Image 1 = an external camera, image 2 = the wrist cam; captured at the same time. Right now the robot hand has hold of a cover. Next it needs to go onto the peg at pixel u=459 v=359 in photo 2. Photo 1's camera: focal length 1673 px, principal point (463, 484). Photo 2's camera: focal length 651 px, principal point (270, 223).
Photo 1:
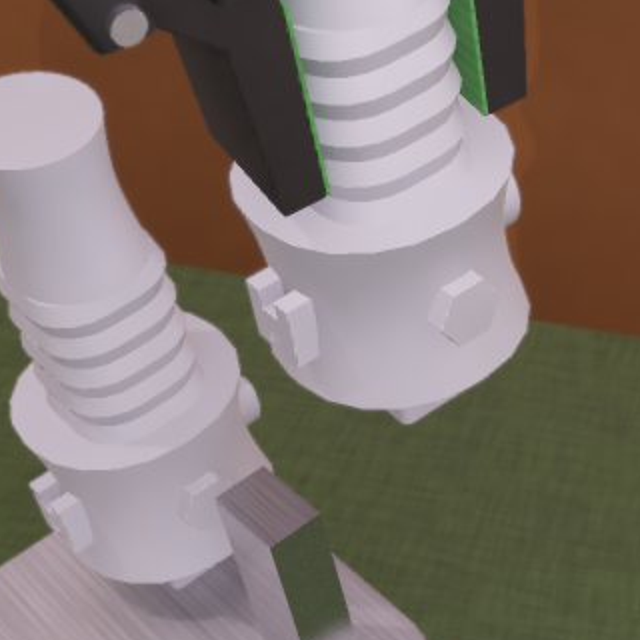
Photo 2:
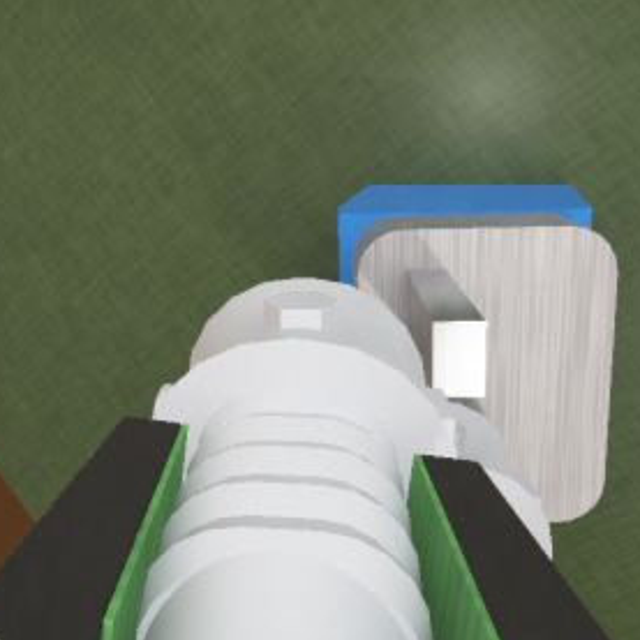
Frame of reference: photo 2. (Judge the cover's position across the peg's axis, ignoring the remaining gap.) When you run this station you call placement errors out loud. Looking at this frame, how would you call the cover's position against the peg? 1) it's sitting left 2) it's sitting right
1

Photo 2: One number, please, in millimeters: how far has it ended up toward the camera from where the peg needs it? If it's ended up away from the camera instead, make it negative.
+9.2 mm

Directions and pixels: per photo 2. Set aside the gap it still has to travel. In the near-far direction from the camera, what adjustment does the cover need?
Move it farther from the camera.

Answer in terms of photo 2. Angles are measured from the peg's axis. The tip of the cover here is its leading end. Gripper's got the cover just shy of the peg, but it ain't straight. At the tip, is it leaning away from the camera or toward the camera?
Away

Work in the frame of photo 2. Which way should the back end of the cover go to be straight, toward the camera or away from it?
Away from the camera, by 2°.

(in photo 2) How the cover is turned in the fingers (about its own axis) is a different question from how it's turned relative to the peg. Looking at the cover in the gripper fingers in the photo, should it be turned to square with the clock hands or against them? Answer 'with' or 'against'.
with

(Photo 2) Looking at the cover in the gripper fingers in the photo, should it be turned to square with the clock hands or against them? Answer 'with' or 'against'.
with

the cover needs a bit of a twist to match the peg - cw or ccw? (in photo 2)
ccw

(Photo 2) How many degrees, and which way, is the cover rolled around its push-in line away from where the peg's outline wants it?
2° clockwise.
